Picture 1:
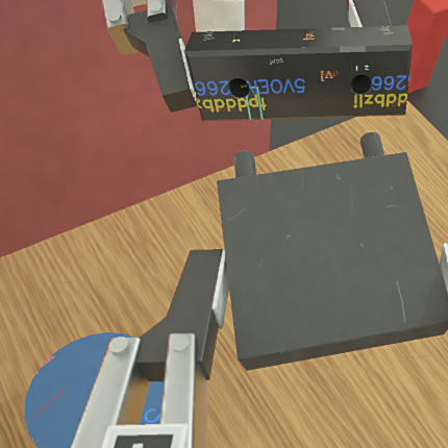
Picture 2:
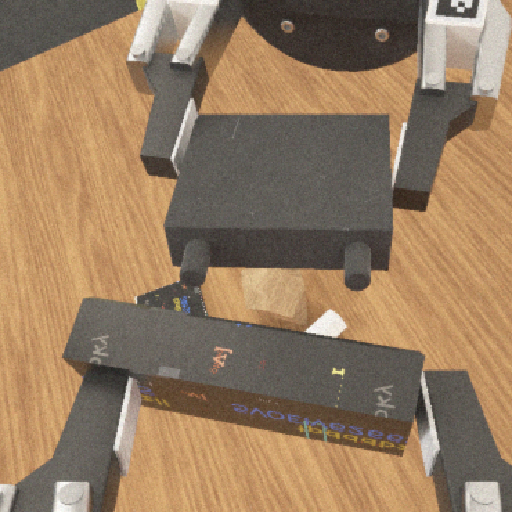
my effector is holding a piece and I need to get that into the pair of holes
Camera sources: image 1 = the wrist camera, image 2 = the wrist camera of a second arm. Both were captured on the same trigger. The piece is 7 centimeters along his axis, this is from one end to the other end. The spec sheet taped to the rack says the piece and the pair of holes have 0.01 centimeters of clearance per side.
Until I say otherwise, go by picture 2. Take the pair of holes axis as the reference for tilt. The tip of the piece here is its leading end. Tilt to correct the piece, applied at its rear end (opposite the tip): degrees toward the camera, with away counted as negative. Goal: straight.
20.1°
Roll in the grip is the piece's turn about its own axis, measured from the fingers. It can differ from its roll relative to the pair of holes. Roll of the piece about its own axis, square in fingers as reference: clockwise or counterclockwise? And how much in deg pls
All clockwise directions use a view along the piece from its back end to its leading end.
clockwise, 1.5 degrees
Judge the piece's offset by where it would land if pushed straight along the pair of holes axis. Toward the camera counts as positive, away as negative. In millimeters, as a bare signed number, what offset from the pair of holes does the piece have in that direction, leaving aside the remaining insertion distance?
-9.4
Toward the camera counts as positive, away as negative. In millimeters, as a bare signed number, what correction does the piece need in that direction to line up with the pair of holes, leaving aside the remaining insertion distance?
9.4
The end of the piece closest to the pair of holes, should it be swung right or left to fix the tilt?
It should be swung left.
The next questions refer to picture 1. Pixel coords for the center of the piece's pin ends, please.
x=307, y=146
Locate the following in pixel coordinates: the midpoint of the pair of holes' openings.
x=300, y=86
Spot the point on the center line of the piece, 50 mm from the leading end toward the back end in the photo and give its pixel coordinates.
x=334, y=283
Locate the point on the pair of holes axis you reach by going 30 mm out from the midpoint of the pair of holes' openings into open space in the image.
x=297, y=136
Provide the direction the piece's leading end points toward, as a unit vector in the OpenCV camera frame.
[-0.19, -0.91, 0.36]
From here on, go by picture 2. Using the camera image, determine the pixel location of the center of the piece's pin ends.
x=273, y=280
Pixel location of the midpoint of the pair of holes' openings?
x=256, y=345
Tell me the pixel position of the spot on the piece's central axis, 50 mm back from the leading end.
x=288, y=169
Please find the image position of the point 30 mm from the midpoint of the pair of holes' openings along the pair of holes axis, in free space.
x=285, y=236
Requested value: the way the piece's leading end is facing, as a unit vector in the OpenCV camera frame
[-0.08, 0.80, -0.60]
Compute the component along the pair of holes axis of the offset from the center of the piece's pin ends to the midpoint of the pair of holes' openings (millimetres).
22.4 mm
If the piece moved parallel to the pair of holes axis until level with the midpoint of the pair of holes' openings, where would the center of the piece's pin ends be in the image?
x=252, y=359
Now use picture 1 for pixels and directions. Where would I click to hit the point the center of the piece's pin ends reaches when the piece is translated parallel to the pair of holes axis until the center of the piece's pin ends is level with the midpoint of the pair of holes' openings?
x=308, y=110
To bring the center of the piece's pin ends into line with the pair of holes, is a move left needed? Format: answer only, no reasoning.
yes
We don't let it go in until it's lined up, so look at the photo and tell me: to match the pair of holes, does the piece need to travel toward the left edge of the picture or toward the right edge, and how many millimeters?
Toward the left edge, 3.1 mm
